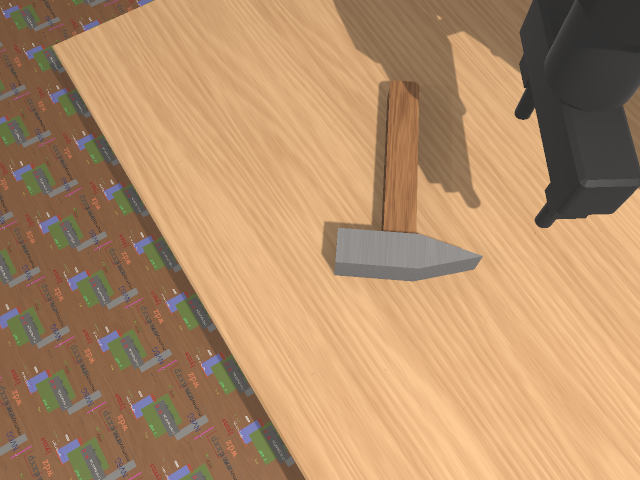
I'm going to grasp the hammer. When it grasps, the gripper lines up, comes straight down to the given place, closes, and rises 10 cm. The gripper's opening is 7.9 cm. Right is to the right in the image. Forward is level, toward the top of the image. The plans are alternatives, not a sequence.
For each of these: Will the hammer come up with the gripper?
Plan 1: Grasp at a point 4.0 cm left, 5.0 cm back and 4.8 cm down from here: No.
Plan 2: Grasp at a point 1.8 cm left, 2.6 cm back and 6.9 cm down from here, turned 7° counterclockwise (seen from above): No.
